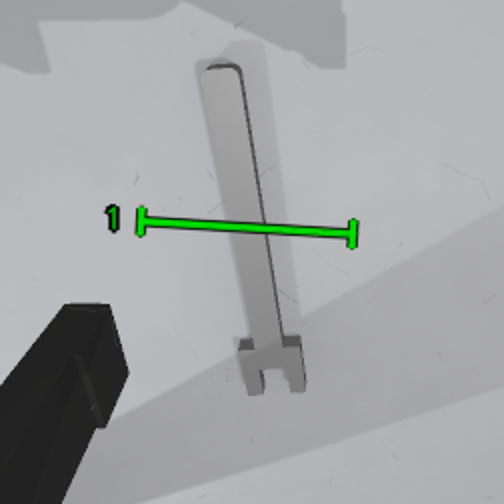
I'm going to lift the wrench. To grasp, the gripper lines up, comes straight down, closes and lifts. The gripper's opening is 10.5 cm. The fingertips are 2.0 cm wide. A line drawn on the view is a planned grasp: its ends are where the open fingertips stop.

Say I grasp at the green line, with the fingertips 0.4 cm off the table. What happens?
It's held firmly, and lifts cleanly.
